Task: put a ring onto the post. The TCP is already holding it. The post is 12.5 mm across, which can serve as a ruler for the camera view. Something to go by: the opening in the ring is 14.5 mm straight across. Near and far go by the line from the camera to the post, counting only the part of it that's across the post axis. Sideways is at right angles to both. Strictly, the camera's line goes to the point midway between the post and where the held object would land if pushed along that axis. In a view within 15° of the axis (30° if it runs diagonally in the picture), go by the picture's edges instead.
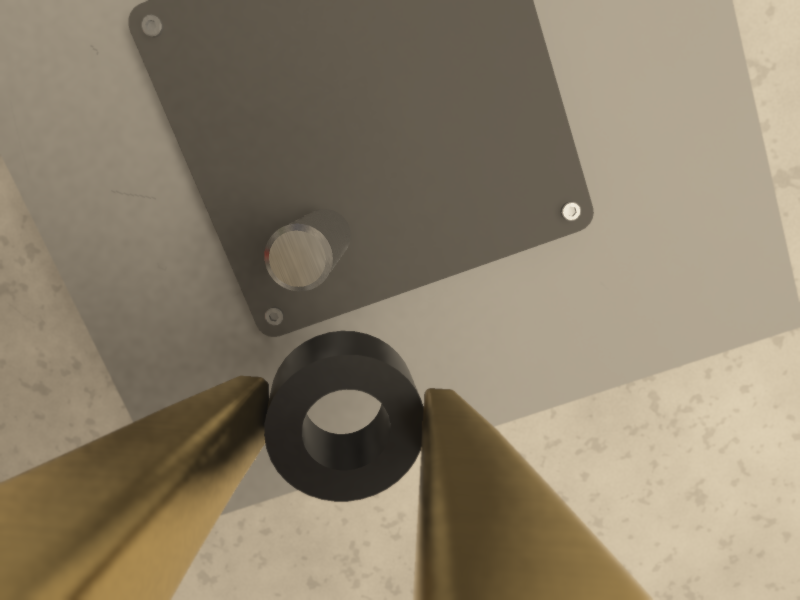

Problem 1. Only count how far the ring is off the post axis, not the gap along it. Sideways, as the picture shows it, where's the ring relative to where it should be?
Too far right

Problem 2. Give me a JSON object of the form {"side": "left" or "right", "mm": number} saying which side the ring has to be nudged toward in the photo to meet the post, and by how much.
{"side": "left", "mm": 19.1}

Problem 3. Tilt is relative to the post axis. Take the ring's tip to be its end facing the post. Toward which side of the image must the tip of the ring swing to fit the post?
Right

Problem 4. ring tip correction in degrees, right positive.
9

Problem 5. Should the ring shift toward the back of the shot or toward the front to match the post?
Toward the front
